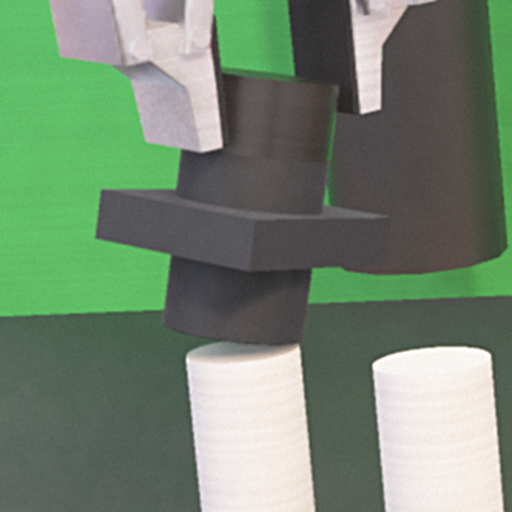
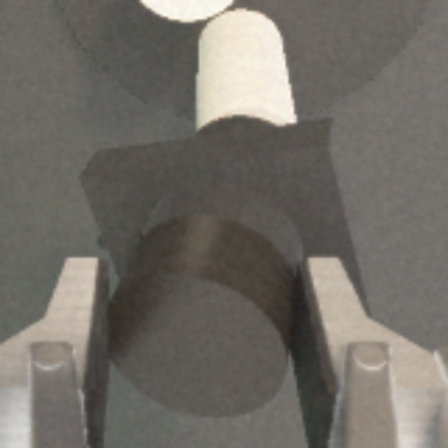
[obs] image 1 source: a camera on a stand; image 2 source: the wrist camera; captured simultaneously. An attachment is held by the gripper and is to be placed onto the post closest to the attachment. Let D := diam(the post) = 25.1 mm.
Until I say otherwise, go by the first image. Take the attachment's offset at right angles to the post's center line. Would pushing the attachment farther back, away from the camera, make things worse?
Yes

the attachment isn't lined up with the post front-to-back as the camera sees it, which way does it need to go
forward, toward the camera

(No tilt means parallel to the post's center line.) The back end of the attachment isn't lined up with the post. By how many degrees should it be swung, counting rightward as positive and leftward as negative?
-12.7°

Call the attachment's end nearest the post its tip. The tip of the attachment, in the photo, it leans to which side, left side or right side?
left

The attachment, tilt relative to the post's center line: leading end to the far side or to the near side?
Near side

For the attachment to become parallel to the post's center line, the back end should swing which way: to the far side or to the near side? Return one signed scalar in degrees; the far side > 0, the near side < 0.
-3.3

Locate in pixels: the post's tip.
(242, 350)

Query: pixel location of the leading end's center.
(232, 332)

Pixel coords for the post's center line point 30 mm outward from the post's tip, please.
(229, 218)

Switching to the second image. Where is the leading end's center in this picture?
(246, 172)

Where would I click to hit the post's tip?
(248, 150)

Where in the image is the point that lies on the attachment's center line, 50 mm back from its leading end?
(201, 317)

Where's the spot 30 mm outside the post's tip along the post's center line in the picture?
(255, 235)

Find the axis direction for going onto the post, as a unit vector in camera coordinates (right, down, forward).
[0.04, -0.52, 0.85]

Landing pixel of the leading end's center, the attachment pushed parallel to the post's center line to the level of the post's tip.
(245, 162)

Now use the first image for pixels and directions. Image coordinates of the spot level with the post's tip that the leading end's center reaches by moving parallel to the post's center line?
(234, 348)

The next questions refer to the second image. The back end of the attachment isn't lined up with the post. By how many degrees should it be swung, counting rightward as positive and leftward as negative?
+11.7°

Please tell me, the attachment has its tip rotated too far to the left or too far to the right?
Too far to the right.
